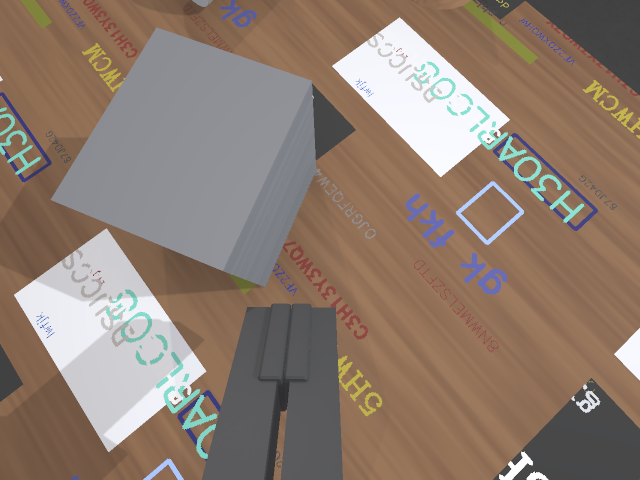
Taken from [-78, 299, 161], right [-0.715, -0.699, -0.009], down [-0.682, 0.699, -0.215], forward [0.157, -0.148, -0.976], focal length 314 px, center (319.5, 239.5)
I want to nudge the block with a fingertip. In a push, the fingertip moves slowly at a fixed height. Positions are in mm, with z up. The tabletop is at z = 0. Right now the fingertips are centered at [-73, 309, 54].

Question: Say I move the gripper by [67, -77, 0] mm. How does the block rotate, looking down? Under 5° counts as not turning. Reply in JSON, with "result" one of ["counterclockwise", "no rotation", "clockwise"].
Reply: {"result": "counterclockwise"}
